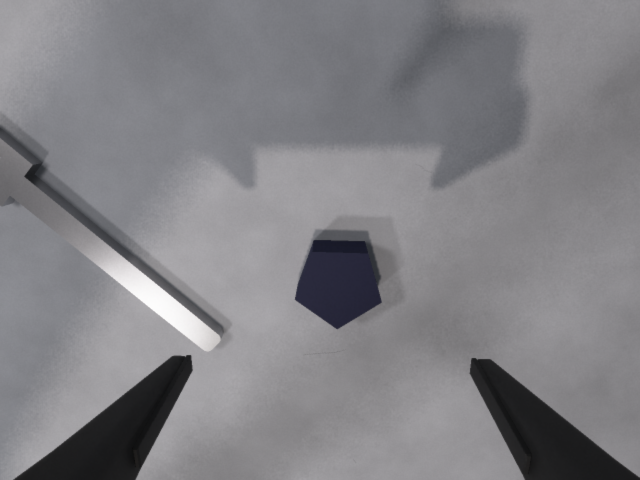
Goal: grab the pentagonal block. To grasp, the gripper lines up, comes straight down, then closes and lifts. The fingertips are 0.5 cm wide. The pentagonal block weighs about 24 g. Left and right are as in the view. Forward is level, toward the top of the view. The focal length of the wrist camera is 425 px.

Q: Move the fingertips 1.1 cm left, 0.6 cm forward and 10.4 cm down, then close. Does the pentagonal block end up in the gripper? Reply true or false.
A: false

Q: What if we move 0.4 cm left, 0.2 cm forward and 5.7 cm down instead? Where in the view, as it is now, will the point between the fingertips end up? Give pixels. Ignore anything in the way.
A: (320, 281)

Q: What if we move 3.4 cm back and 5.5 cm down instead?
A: (329, 359)

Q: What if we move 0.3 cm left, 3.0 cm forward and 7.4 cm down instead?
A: (323, 208)
